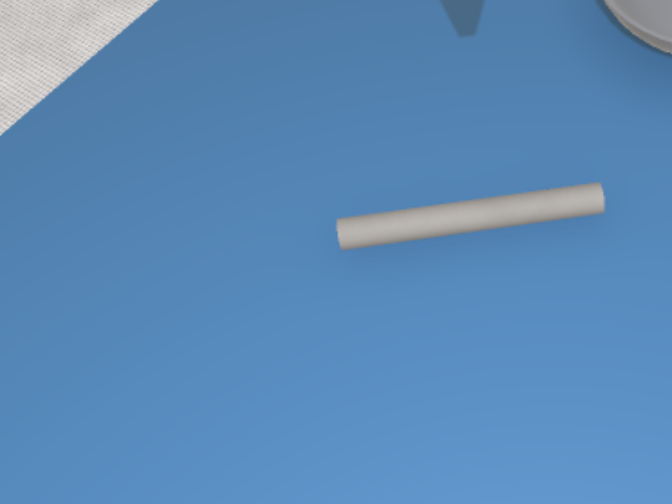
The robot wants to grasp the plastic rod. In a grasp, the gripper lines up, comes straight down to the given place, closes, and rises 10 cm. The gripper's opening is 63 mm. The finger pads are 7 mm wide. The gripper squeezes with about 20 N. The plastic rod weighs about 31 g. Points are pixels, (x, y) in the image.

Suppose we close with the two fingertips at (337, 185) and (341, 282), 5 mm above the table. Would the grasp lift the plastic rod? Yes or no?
Yes
